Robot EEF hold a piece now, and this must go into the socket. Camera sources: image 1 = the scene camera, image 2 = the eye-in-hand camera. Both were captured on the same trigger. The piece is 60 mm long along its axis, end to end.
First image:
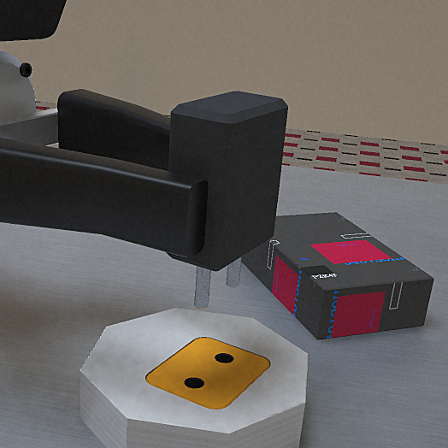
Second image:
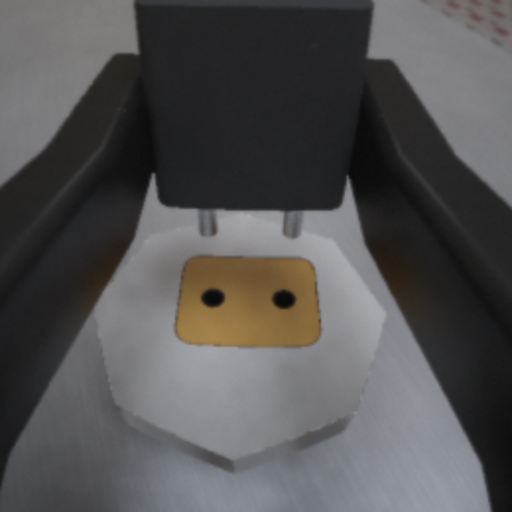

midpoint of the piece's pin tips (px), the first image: (217, 295)
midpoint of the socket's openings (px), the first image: (209, 370)
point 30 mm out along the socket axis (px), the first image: (216, 288)
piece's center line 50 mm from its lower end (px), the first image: (229, 136)
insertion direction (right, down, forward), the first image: [-0.06, 0.90, 0.43]
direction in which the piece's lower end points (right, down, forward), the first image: [-0.06, 0.90, 0.43]
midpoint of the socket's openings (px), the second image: (248, 299)
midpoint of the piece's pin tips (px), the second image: (249, 232)
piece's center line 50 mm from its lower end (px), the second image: (253, 28)
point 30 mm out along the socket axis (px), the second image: (249, 228)
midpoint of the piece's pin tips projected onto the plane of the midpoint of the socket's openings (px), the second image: (248, 297)
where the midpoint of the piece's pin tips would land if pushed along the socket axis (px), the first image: (211, 370)
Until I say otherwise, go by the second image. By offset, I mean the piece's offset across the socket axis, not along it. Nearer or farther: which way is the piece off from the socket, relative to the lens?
Farther
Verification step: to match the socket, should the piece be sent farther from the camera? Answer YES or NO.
NO
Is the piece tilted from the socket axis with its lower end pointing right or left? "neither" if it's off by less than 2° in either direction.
neither
